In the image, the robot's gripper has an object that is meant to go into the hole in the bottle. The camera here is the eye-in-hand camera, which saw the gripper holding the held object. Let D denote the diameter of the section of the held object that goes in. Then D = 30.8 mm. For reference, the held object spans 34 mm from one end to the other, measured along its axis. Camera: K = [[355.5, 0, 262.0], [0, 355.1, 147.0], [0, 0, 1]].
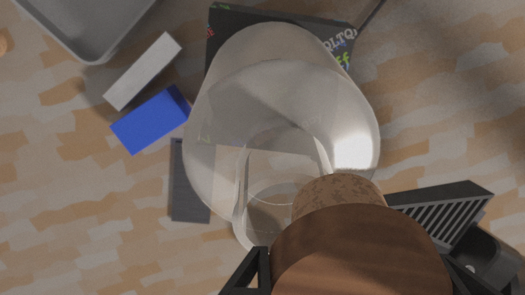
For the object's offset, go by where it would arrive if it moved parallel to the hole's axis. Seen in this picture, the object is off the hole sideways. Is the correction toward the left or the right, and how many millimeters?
Toward the left, 16 mm
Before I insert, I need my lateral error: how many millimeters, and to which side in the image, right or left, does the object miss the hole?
16 mm, right
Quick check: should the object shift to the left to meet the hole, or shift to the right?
It should shift to the left.
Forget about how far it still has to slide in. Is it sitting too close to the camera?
Yes
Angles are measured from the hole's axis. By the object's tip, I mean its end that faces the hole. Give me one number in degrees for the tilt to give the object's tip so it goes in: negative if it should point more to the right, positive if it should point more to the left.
+4°
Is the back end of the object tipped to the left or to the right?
left
